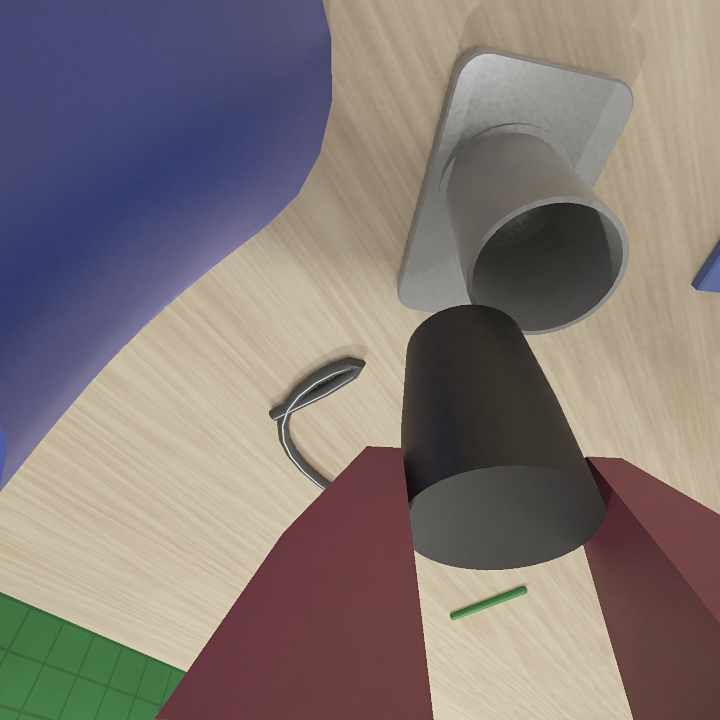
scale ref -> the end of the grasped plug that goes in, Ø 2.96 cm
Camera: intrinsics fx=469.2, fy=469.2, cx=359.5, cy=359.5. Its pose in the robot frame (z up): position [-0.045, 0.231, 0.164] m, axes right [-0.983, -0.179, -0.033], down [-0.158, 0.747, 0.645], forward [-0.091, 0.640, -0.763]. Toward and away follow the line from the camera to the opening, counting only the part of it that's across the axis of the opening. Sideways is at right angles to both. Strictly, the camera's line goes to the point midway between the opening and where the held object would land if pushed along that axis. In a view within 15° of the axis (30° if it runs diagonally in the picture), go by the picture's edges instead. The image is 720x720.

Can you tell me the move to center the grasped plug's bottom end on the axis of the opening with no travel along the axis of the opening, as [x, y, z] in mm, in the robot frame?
[-12.1, -19.5, 0.0]
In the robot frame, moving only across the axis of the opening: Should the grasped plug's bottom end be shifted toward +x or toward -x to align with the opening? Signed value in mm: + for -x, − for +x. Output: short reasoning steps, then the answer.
Move to the right ≈ 21.3 mm, along [-0.81, -0.59, 0.00]
Move away from the viewer ≈ -8.6 mm, along [-0.59, 0.81, 0.00]
x: 21.3 × -0.81 + -8.6 × -0.59 = -12.2 mm
Answer: 12.2
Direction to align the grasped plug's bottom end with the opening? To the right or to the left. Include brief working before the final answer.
Leading end at (464, 352), opening at (545, 273)
Gap along the axis ≈ 5.9 mm
Pushed straight in, it lands at (460, 336)
Its miss has a component of 100.5 px to the left
Scale that way ≈ 4.72 px/mm
Offset = 100.5 / 4.72 = 21.3 mm
Answer: Right
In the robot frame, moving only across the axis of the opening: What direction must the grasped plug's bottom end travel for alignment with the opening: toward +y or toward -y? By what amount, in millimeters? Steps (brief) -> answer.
Move to the right ≈ 21.3 mm, along [-0.81, -0.59, 0.00]
Move away from the viewer ≈ -8.6 mm, along [-0.59, 0.81, 0.00]
y: 21.3 × -0.59 + -8.6 × 0.81 = -19.5 mm
Answer: -y, 19.5 mm
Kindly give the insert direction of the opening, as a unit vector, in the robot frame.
[0.00, 0.00, -1.00]
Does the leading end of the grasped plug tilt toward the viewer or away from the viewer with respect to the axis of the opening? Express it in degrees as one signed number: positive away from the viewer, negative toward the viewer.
-1
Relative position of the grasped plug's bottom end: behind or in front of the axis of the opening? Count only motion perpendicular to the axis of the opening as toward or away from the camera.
Behind
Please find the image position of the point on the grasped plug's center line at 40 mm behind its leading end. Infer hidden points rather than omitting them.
(497, 513)
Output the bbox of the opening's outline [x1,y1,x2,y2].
[472, 202, 622, 330]
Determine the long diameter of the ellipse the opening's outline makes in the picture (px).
158 px
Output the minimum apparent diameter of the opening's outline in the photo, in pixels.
119 px
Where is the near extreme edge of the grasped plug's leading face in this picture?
(445, 309)
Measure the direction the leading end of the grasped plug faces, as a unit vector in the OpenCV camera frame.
[0.03, -0.66, 0.75]
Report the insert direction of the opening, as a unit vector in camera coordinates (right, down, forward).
[0.03, -0.65, 0.76]
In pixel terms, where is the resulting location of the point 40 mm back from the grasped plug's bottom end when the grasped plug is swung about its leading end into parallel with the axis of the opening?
(498, 510)
